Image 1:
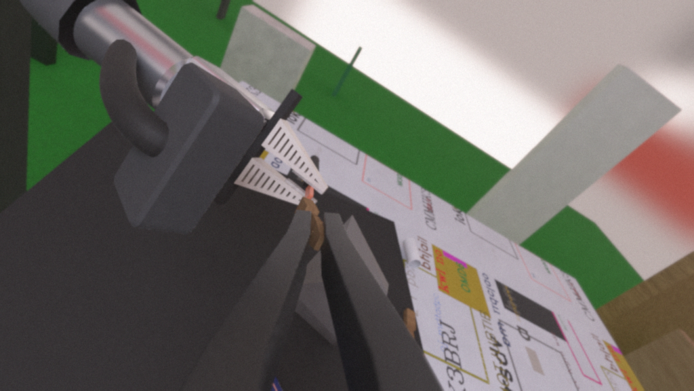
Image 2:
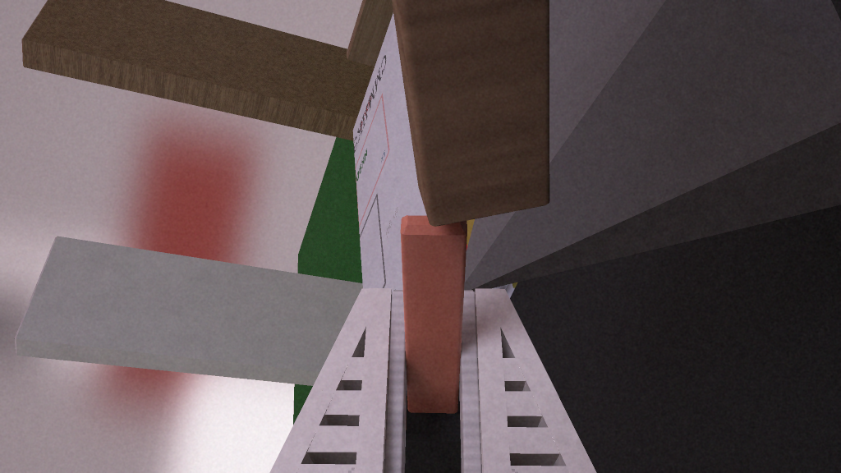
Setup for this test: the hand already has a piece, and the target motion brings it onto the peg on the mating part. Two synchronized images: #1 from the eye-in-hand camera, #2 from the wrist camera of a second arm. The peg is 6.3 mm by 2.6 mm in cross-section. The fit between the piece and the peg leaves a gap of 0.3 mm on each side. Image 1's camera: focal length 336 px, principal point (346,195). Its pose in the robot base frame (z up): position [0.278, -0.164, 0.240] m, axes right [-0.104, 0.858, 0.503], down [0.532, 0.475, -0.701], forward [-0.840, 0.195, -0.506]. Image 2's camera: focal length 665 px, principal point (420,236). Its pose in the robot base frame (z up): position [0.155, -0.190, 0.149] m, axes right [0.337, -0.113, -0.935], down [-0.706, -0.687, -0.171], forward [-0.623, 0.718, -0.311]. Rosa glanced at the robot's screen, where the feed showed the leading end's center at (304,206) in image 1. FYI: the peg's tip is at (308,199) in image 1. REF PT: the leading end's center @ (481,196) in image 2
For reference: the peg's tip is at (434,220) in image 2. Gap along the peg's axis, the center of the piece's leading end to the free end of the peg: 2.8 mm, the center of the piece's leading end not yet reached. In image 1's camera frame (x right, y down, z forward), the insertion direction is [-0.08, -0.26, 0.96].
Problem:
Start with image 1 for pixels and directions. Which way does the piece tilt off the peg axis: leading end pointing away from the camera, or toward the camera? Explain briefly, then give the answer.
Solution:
Leading end at (304,206)
50 mm back along its center line: (316,237)
If it were straight, that would be at (298,240)
The difference has a component of 4.7 px toward the camera
At about 2.16 px/mm, that's 4.7 / 2.16 = 2.2 mm
Its tail end leans asin(2.2 / 50) = 3° that way, so its leading end points away from the camera
Answer: Away
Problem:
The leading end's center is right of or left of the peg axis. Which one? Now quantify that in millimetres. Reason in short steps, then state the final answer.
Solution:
Leading end at (304,206), peg at (308,199)
Gap along the axis ≈ 2.8 mm
Pushed straight on, it lands at (304,205)
Its miss has a component of 3.2 px left
Scale that way ≈ 1.73 px/mm
Offset = 3.2 / 1.73 = 1.8 mm
Answer: 1.8 mm left
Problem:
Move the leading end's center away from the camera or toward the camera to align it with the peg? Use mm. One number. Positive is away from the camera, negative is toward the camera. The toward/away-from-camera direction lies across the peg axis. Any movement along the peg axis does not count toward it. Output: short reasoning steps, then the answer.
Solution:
Image 1: leading end at (304,206), peg at (308,199)
Image 2: leading end at (481,196), peg at (434,220)
Let g be the gap along the axis, d the offset away from image 1's camera, and s the offset to the right in image 1
s ≈ -1.8 mm
In image 1 it looks 4.5 mm out along the axis: 0.27 g + 0.96 d + 0.02 s = 4.5
In image 2 it looks 2.3 mm out along the axis: 0.74 g + 0.32 d + 0.59 s = 2.3
Solving: g = 2.8 mm, d = 3.9 mm
Answer: -3.9
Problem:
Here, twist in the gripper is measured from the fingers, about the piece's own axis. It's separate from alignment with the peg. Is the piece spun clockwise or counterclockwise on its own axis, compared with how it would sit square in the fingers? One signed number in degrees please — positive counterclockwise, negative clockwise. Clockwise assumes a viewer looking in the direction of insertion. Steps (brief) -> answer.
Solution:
Across its leading end, its midline runs from (300,215) to (308,198)
Square in the fingers, that would run from (303,215) to (304,197)
So it's rolled about 20° clockwise
Answer: -20
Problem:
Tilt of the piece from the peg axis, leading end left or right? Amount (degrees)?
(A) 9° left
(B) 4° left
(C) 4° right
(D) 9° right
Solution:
A
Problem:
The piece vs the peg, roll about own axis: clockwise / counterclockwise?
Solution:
Counterclockwise
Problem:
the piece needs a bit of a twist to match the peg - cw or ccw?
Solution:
cw
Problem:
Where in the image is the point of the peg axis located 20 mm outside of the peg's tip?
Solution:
(307,209)
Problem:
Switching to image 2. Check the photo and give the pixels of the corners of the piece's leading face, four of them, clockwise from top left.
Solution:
(417,186), (527,165), (551,206), (430,229)
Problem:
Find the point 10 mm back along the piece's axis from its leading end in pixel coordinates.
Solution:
(474,95)
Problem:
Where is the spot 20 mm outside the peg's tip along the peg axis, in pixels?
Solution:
(435,19)
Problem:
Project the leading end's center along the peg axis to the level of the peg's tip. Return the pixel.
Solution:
(480,218)
